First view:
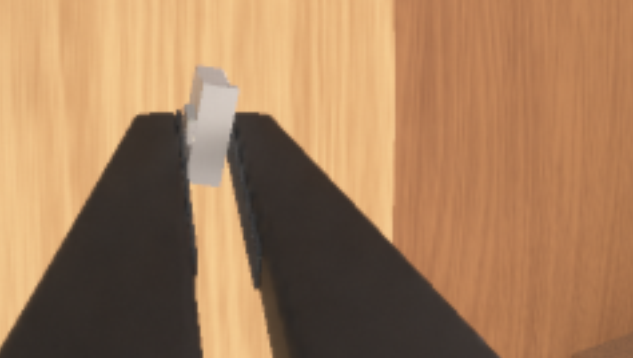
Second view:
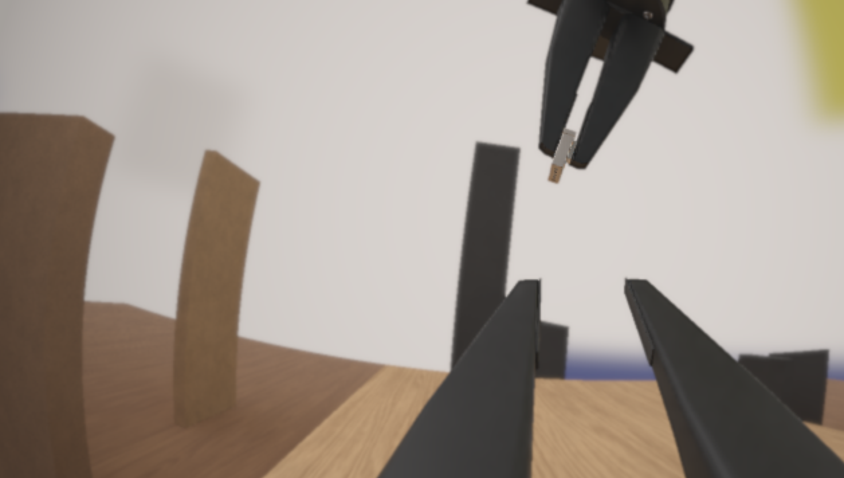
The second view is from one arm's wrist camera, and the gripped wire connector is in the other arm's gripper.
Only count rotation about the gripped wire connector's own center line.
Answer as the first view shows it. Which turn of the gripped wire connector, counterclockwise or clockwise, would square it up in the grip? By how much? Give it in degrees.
Counterclockwise, 9°
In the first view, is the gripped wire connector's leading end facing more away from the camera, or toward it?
Away
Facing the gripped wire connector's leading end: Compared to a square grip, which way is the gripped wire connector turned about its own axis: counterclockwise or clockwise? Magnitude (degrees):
Counterclockwise, 9°
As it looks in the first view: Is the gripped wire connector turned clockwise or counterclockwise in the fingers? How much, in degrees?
Clockwise, 9°
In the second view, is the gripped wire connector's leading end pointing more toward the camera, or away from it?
Toward
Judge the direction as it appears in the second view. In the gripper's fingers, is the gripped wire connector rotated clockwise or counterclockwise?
Counterclockwise
